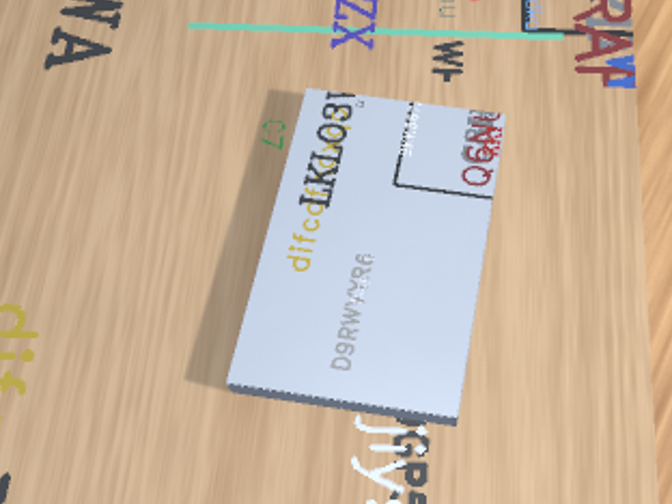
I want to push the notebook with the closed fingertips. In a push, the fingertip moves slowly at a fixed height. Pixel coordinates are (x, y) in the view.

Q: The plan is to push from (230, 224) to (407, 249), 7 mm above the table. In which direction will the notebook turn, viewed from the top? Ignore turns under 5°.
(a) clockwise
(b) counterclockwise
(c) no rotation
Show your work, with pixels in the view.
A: In the view, it goes mostly right.
The center of mass is at (376, 245).
The push's line passes through the center of mass.
Pushing right, through the center of mass, slides it with almost no turn.
Answer: c
